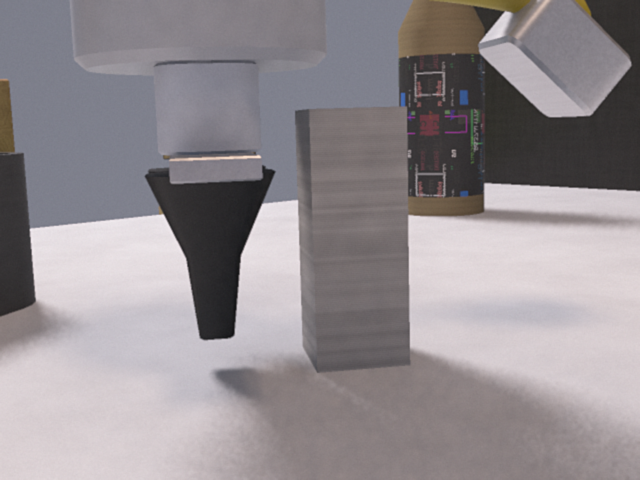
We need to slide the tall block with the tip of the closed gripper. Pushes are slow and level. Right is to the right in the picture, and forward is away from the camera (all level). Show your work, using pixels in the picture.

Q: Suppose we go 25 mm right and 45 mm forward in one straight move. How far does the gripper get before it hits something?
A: Path of the gripper's tip: (216, 336) to (300, 302)
Height above the table: 10 mm to 10 mm
After 18 mm, a finger hits the tall block at (306, 167).
Answer: About 18 mm
